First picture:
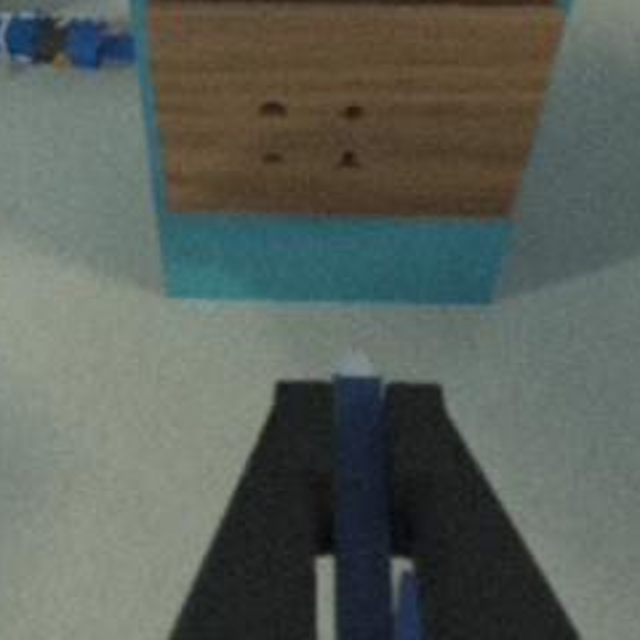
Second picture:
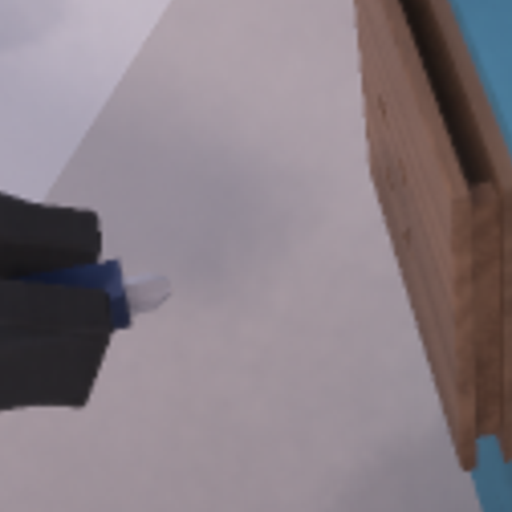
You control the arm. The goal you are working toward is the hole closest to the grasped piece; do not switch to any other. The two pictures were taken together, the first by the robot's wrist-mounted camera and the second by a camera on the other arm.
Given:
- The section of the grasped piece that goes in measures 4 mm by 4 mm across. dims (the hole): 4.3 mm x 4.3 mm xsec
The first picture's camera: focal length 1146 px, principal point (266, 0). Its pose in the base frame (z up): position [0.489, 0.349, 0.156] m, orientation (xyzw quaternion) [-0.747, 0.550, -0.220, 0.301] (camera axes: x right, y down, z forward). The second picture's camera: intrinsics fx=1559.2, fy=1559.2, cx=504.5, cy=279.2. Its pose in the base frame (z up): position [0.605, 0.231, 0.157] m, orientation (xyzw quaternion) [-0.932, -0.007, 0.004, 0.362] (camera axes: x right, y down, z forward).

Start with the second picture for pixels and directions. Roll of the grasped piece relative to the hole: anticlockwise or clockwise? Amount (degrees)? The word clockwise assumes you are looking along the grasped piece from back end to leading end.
Hard to tell from this view: probably between 23° clockwise and 6° anticlockwise. I'd look again from closer, or from another side.
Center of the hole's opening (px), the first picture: (348, 160)
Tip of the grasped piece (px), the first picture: (354, 346)
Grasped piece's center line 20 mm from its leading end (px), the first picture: (359, 501)
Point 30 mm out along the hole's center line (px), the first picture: (354, 346)
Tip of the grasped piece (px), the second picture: (170, 284)
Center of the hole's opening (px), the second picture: (407, 238)
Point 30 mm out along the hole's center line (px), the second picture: (170, 284)
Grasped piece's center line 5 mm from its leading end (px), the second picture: (129, 292)
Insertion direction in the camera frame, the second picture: [0.97, -0.19, 0.18]
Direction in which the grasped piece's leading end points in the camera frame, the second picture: [0.97, -0.19, 0.18]
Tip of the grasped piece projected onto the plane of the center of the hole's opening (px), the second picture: (407, 238)
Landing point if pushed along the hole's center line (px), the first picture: (348, 160)
